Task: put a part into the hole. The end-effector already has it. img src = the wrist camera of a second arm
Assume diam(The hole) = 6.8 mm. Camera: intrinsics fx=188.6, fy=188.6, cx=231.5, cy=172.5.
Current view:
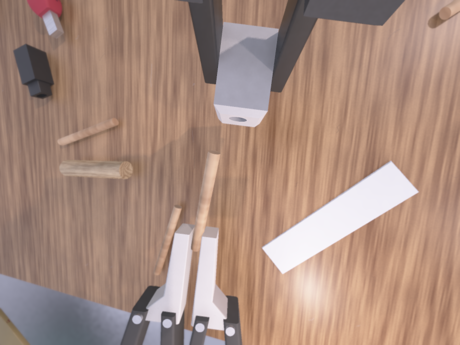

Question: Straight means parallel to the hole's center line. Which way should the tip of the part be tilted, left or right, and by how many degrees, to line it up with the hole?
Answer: Left, 5 degrees
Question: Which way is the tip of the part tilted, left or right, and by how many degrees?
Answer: Right, 5 degrees
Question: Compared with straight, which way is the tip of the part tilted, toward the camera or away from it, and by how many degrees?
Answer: Toward the camera, 20°
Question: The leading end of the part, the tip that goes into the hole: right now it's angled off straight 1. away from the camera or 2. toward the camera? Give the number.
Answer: 2
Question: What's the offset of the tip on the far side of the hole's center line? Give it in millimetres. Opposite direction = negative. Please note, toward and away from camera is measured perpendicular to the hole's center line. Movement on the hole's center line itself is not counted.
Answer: +12.9
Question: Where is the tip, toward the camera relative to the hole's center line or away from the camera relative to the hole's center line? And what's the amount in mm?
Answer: away, 12.9 mm
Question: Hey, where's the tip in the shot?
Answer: (214, 152)
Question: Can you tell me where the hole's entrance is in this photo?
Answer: (237, 119)
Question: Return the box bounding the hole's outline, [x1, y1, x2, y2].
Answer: [229, 116, 246, 121]
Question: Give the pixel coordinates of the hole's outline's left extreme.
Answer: (229, 118)
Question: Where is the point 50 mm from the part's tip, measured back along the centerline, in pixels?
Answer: (197, 239)
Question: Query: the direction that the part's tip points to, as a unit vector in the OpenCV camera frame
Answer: [0.22, -0.90, -0.37]
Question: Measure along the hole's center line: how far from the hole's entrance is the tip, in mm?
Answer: 12.7 mm
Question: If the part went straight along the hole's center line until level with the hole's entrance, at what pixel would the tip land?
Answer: (217, 123)
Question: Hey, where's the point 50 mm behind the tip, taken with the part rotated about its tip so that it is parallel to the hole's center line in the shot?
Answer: (201, 261)
